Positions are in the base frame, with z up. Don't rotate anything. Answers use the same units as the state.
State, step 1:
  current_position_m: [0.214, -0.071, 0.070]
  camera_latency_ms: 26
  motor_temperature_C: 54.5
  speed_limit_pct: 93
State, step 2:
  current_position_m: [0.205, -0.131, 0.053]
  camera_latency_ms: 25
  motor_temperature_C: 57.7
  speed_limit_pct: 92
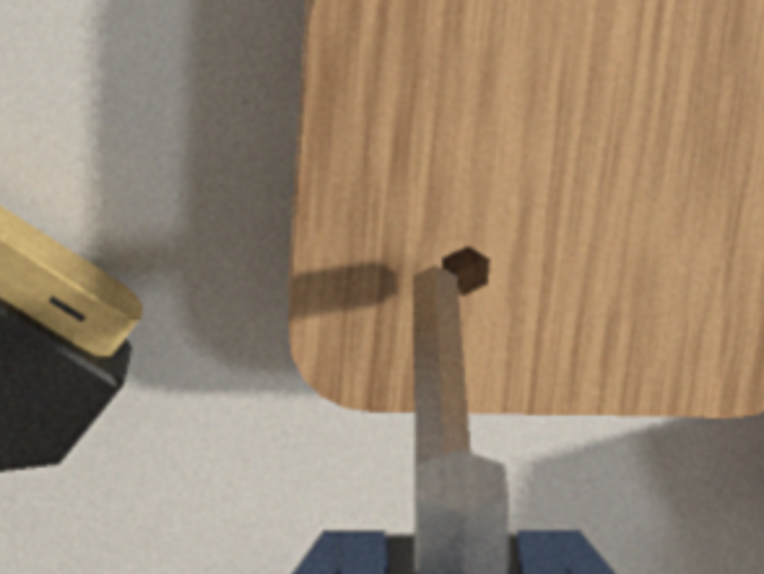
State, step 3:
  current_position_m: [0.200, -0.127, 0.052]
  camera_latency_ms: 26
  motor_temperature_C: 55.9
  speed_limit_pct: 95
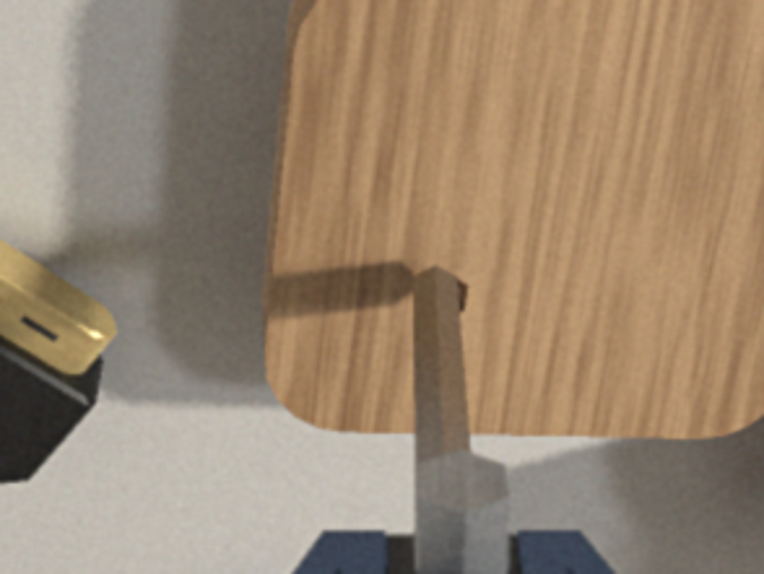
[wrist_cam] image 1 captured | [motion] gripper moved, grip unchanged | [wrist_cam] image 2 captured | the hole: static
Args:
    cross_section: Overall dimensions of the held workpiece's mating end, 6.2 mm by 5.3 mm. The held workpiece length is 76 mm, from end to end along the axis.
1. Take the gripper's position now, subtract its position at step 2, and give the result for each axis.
[-0.005, 0.004, -0.001]

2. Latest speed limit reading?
95%
